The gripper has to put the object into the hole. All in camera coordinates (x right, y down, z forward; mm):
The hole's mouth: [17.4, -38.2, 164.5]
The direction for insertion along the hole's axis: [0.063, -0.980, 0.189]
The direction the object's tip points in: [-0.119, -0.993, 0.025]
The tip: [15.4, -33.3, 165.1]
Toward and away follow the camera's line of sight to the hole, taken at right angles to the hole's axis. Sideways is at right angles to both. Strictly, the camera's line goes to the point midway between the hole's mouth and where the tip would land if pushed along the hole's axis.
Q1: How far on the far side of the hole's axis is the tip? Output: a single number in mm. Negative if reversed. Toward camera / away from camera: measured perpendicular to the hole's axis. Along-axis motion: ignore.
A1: 1.4

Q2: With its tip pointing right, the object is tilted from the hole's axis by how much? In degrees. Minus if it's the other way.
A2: -10

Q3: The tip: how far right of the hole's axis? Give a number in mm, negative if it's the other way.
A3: -1.9

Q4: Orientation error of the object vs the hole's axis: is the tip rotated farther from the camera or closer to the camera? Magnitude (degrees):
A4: Closer, 10 deg
